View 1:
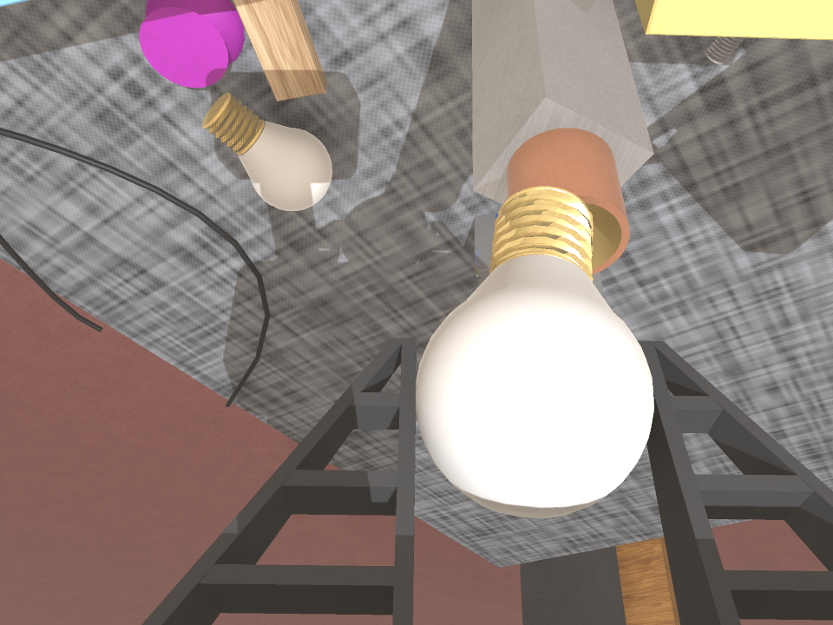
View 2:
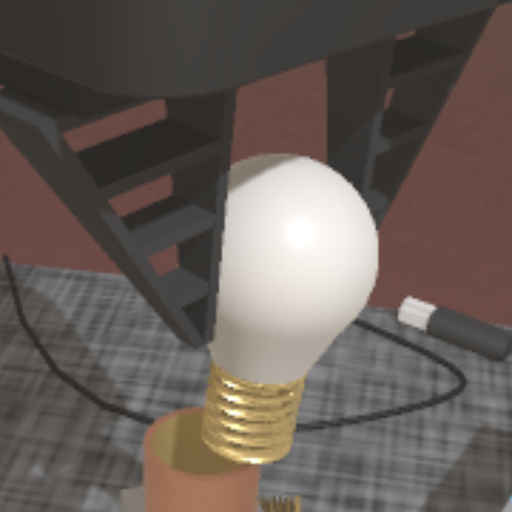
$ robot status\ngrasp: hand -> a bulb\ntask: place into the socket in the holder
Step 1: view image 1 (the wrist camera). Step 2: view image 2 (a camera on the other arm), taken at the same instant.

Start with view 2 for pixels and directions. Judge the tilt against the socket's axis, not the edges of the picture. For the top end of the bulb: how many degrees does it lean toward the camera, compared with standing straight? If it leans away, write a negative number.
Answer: -4°
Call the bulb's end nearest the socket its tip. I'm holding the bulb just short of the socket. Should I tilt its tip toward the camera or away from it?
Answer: Away from the camera.
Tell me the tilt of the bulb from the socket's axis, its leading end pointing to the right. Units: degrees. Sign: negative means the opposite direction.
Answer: -5
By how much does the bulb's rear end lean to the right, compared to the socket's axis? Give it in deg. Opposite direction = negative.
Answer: 5
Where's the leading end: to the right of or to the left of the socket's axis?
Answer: right
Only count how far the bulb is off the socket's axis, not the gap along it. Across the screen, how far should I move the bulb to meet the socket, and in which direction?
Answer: 7.8 mm to the left
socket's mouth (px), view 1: [569, 240]
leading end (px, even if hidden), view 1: [543, 221]
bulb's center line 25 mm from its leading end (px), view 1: [535, 331]
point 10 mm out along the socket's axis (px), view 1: [574, 281]
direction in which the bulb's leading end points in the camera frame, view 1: [0.17, -0.75, 0.64]
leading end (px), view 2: [246, 439]
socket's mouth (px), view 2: [203, 442]
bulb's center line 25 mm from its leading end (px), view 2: [267, 317]
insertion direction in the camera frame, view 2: [-0.05, 0.74, 0.67]
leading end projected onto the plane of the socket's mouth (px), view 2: [245, 444]
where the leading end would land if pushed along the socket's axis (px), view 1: [543, 217]
